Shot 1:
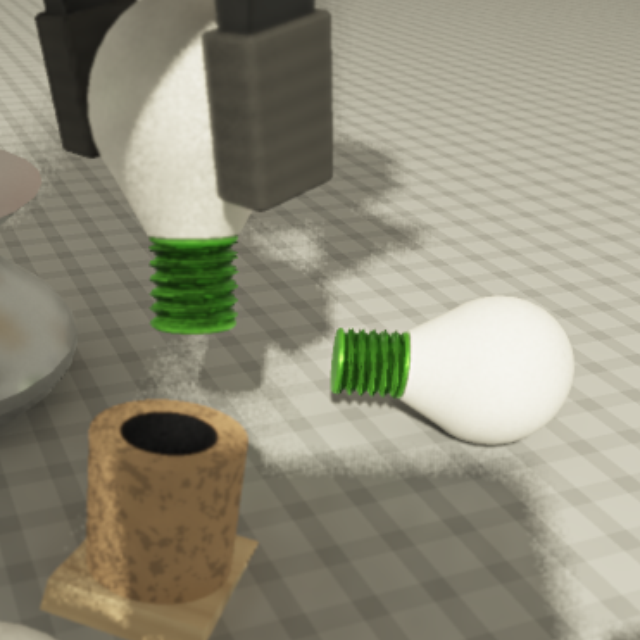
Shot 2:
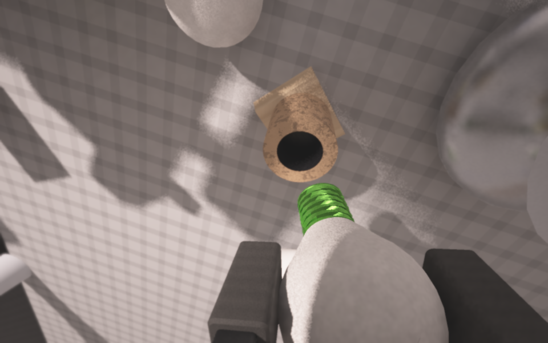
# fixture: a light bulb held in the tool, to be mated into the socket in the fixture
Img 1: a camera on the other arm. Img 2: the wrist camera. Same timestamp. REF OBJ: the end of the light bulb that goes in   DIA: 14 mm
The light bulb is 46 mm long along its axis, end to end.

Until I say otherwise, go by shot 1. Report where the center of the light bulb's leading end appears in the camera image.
(193, 326)
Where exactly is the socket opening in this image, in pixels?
(169, 432)
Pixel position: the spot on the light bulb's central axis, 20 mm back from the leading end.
(193, 191)
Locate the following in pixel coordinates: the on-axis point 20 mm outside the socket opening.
(179, 307)
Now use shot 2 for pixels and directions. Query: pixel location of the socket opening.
(299, 152)
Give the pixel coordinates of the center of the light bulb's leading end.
(319, 199)
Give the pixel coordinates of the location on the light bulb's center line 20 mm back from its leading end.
(337, 257)
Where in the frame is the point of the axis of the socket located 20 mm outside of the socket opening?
(298, 190)
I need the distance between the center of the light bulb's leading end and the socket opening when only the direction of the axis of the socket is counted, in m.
0.0140
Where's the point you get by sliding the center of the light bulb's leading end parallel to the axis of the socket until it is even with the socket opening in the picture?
(317, 172)
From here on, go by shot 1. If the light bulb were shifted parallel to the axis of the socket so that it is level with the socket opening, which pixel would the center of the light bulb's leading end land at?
(186, 407)
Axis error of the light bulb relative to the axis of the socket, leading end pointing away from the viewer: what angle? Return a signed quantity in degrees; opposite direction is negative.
-8
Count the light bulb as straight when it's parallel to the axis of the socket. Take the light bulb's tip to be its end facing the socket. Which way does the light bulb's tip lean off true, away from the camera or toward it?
Toward
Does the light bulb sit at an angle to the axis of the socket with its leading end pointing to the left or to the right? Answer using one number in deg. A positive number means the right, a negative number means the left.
5
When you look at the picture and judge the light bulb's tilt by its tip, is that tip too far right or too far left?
The tip is too far right.
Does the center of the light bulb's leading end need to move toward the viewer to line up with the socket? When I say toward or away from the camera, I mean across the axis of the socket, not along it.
Yes
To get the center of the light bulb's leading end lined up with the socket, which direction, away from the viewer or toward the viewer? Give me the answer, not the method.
Toward
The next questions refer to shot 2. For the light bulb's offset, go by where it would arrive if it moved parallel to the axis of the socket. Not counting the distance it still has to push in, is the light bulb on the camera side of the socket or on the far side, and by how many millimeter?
On the far side, 8.6 mm.
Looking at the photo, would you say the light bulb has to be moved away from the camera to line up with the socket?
No
